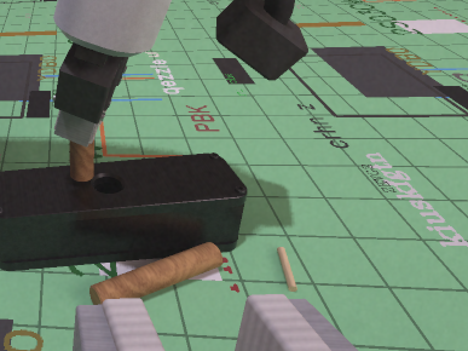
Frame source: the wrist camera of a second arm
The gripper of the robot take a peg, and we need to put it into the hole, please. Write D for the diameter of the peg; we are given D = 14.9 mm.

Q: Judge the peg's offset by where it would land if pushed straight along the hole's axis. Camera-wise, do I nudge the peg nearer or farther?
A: nearer

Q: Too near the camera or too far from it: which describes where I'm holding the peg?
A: Too far from it.

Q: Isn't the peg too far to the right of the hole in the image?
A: No
